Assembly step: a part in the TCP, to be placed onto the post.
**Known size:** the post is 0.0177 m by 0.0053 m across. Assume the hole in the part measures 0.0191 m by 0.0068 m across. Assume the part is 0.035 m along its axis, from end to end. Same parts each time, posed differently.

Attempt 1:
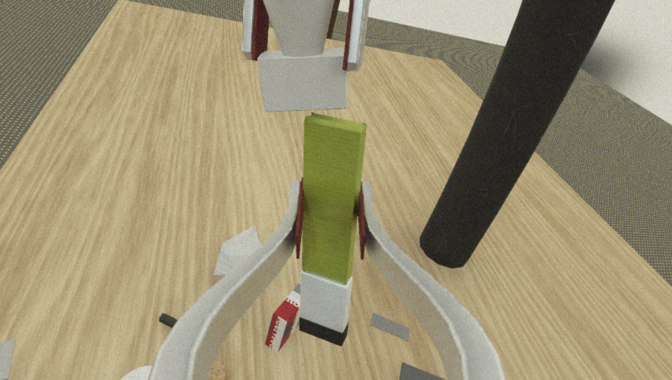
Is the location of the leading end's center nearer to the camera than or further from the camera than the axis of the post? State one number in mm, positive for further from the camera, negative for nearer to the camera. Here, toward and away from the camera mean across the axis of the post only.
3.8
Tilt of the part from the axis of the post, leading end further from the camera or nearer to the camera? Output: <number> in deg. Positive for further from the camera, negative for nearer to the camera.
-2.5
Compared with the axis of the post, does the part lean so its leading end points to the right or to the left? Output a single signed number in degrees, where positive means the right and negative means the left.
5.1
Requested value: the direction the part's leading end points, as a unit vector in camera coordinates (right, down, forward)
[0.03, 0.87, 0.49]

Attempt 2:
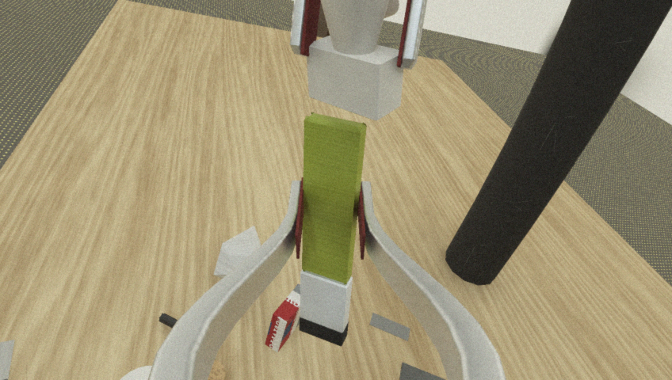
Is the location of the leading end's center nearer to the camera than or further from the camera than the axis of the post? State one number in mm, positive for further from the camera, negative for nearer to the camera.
-3.7
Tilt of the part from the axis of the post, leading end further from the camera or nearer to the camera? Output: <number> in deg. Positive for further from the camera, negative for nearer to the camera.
5.4
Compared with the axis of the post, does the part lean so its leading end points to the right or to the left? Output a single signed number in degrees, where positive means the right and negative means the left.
4.1
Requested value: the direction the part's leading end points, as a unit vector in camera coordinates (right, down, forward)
[0.02, 0.80, 0.60]

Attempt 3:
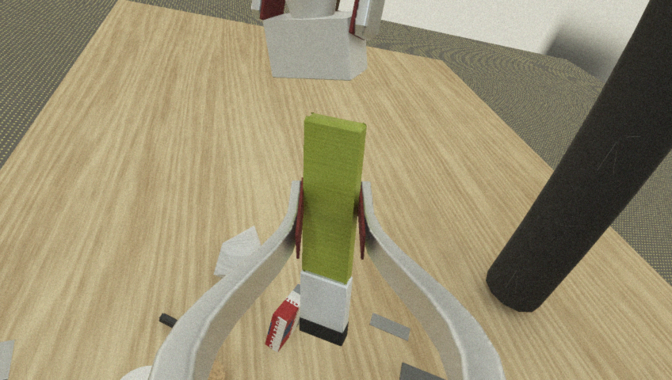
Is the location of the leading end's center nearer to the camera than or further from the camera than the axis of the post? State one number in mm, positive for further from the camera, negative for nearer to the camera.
-1.5
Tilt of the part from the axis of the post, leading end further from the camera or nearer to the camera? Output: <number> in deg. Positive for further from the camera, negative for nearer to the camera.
-1.6
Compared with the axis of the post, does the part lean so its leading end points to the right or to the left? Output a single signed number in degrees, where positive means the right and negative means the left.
8.4
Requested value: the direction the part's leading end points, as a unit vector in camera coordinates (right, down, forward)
[0.09, 0.86, 0.50]

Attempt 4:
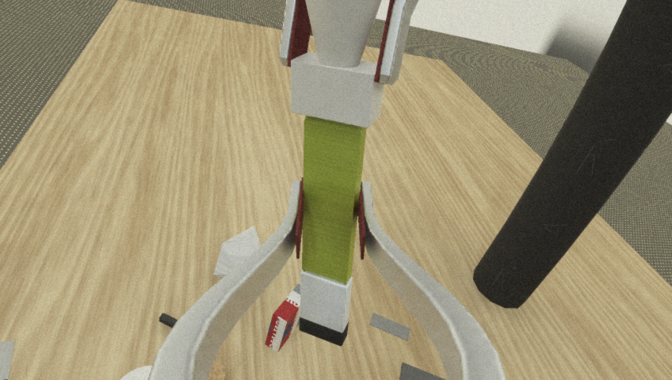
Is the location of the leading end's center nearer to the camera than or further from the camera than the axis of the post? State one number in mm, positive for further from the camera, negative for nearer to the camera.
0.0
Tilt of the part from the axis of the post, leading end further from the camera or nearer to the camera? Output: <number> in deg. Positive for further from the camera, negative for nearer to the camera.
0.0
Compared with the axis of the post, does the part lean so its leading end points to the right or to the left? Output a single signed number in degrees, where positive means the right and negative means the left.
0.0
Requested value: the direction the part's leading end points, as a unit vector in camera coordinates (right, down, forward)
[-0.05, 0.85, 0.53]

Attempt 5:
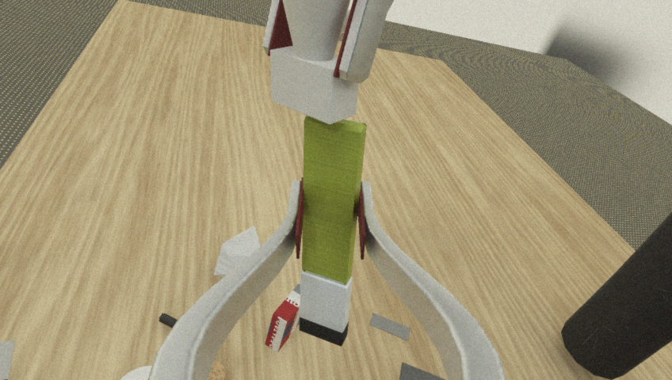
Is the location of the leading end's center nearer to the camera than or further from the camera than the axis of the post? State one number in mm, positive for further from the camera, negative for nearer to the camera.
0.6
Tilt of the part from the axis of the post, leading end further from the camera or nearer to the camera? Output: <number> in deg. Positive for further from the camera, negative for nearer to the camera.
0.0
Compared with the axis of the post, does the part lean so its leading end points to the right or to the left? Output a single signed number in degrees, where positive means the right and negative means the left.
0.0
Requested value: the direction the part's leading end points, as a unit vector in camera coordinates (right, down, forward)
[-0.05, 0.85, 0.53]

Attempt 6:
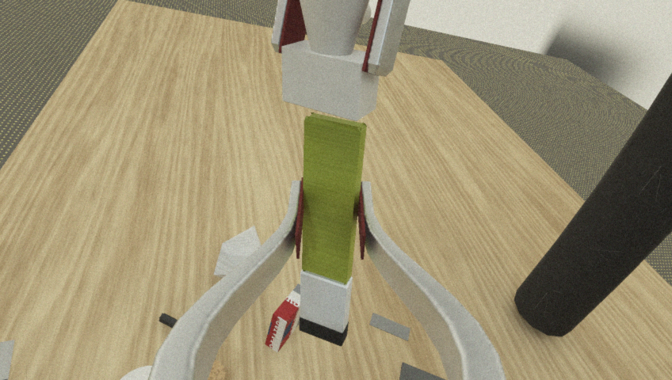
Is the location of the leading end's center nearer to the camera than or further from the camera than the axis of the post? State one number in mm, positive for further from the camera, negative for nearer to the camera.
-4.3
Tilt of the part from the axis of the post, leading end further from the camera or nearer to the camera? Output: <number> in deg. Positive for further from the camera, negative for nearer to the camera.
0.0
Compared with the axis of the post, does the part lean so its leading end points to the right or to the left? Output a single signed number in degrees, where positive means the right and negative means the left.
0.0
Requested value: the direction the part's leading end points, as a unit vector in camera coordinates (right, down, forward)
[-0.05, 0.85, 0.53]

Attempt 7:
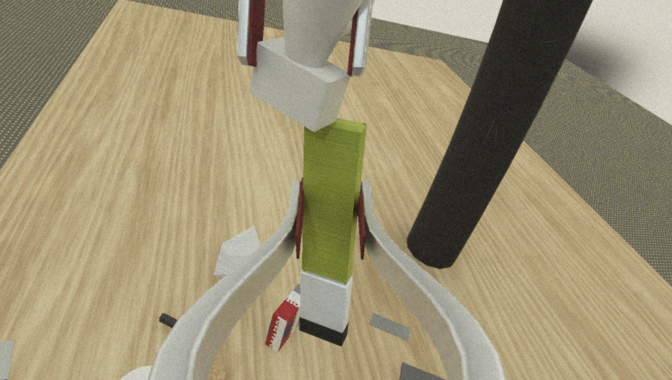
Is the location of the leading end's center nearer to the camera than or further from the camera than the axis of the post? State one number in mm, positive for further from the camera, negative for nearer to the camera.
-0.4
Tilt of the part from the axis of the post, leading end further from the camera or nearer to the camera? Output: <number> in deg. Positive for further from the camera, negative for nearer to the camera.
6.8
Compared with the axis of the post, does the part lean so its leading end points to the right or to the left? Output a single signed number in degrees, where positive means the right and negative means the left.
-12.6
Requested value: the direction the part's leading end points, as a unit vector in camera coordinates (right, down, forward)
[-0.27, 0.75, 0.60]

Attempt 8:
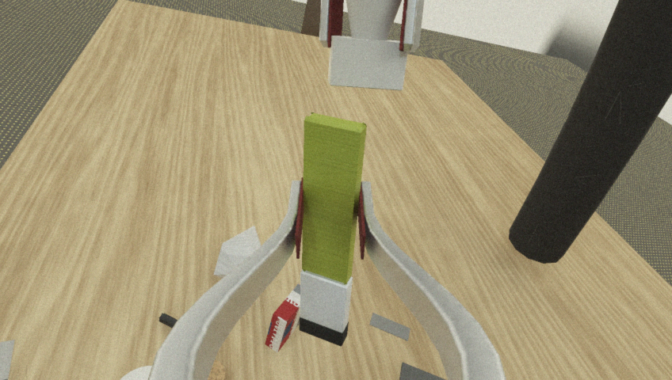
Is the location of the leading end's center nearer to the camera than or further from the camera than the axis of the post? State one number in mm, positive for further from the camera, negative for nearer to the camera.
22.6
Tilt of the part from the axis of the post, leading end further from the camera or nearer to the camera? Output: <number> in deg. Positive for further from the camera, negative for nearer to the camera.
-8.9
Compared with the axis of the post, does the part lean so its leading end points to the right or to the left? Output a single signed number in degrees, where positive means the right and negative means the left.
-1.0
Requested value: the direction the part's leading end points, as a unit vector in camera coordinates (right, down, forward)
[-0.08, 0.92, 0.39]
